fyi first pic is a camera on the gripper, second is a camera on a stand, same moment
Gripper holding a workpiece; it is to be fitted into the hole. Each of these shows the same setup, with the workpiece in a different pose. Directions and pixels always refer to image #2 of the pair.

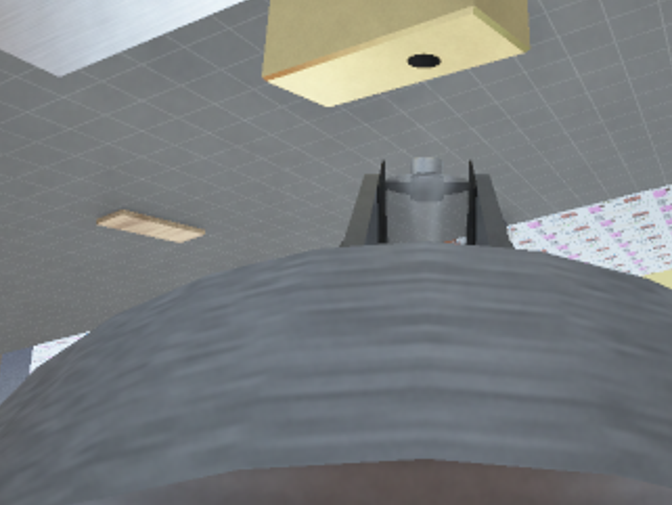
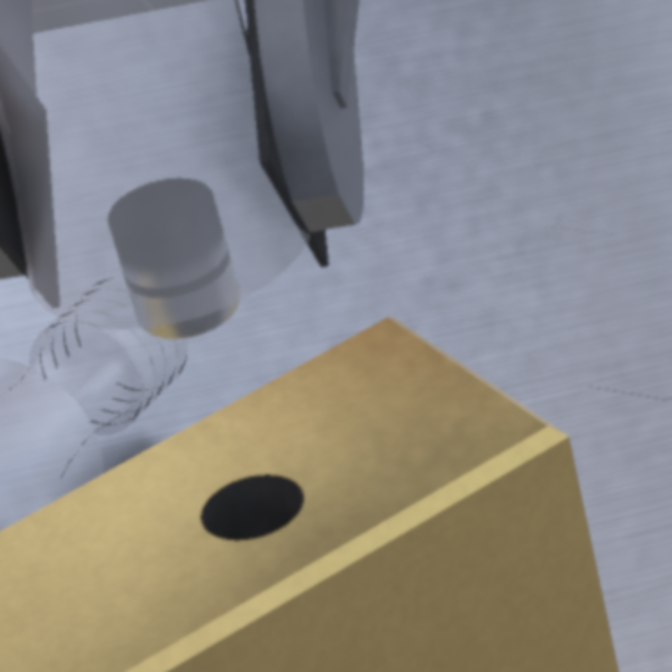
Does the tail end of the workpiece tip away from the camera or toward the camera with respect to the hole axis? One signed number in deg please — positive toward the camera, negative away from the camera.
0
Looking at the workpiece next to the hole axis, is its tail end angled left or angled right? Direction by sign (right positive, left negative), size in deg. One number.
0
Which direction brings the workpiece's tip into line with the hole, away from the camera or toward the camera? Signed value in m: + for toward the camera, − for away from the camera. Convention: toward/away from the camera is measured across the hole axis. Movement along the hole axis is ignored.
-0.006

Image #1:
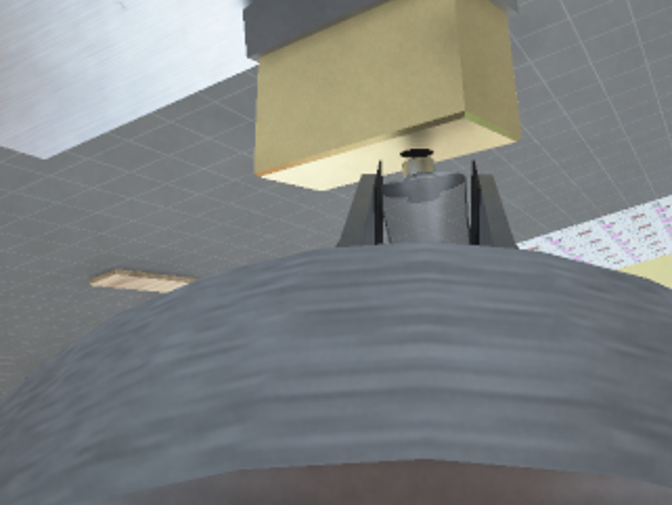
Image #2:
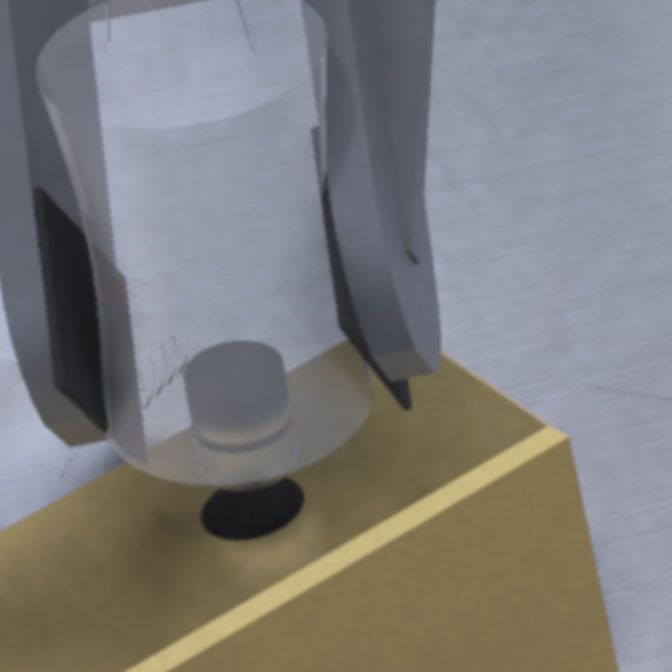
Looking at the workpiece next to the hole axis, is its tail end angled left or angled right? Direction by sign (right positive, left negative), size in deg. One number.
5
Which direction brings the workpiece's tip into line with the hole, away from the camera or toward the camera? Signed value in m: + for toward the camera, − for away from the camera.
0.002

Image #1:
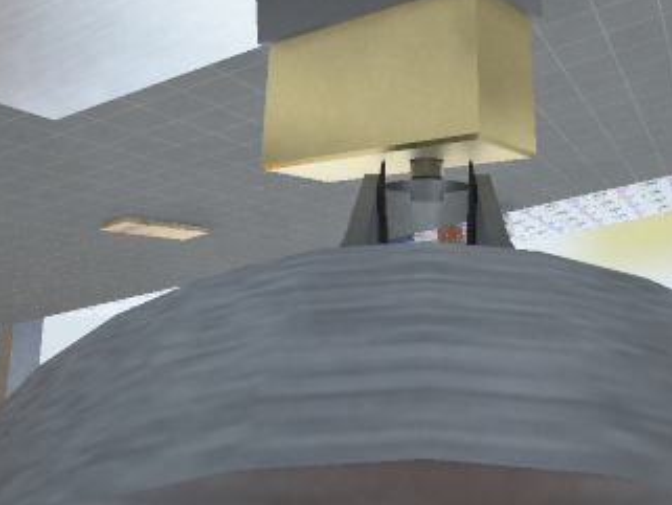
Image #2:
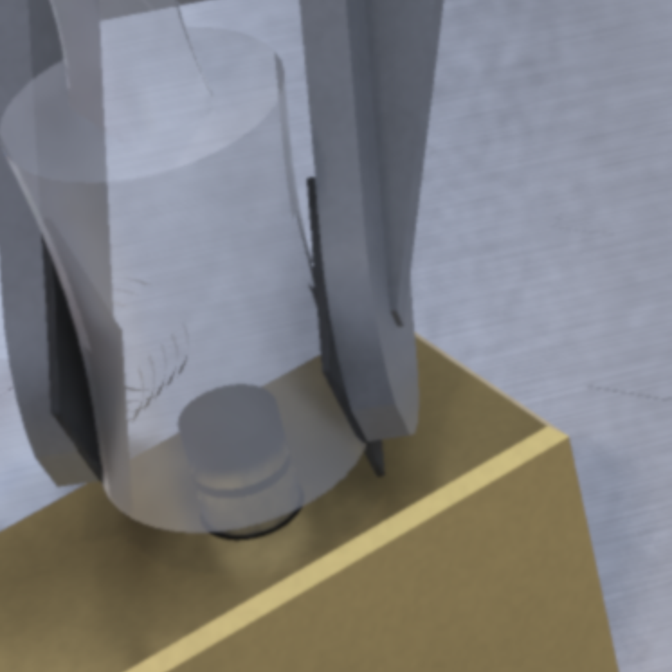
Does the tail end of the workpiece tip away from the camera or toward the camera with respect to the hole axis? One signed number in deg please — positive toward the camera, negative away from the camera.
0
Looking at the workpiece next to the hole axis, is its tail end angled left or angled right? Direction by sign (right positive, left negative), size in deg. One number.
0
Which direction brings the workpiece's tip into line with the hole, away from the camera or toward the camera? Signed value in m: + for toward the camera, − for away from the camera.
0.000

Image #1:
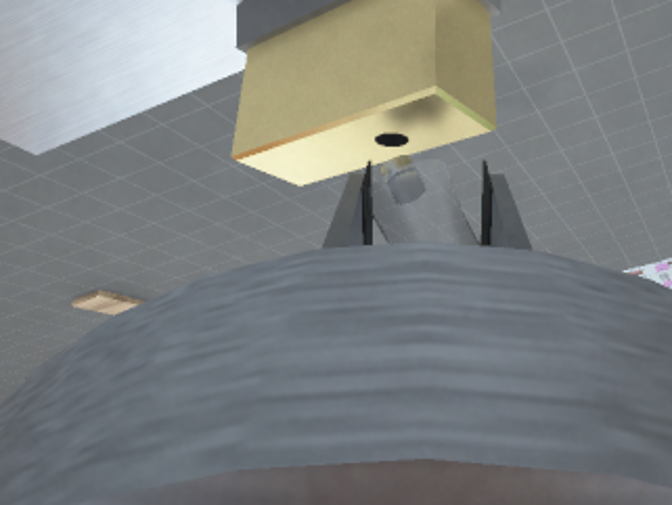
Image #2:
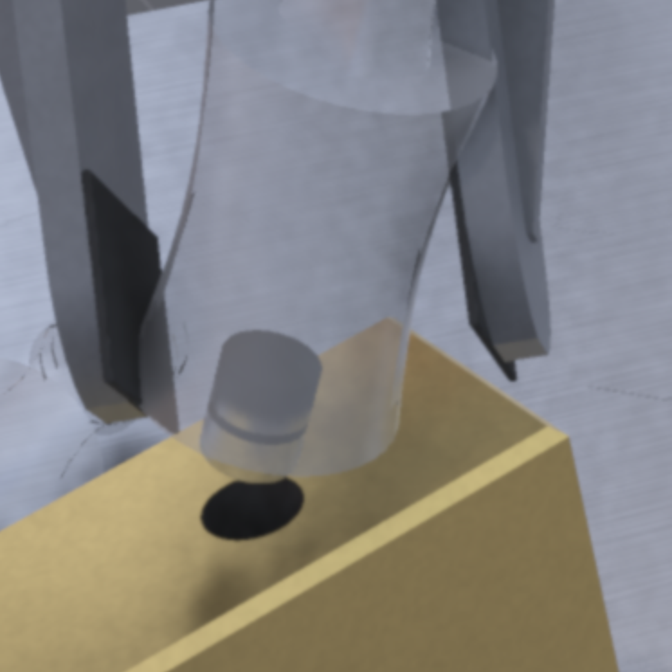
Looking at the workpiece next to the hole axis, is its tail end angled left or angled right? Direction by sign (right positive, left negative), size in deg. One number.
24
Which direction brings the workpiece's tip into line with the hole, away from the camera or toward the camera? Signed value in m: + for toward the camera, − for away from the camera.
-0.001

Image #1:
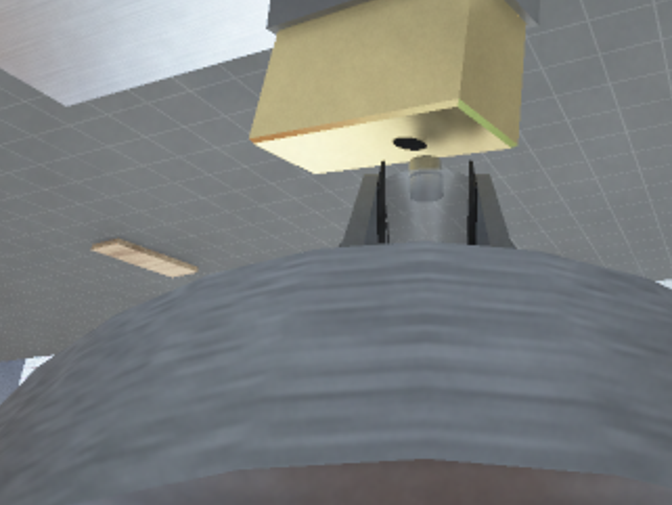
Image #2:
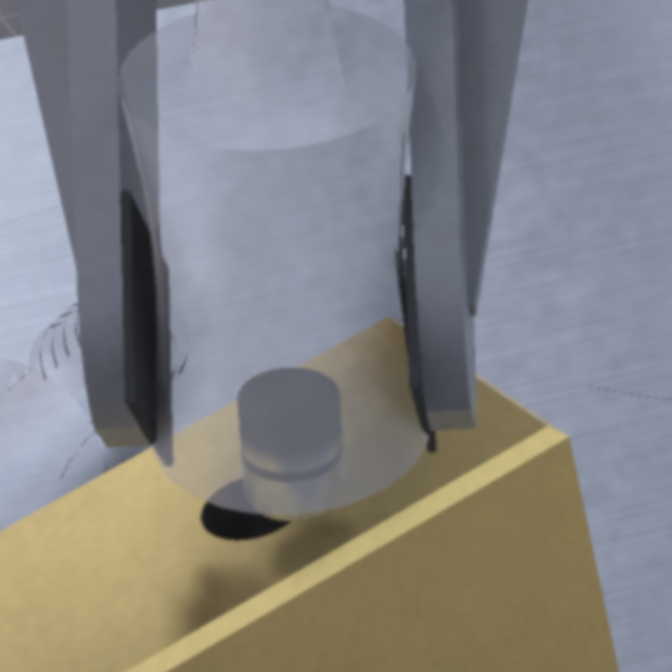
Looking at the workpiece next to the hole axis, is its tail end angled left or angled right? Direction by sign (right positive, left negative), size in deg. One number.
9
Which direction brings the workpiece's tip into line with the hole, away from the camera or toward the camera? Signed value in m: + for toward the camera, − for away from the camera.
-0.003
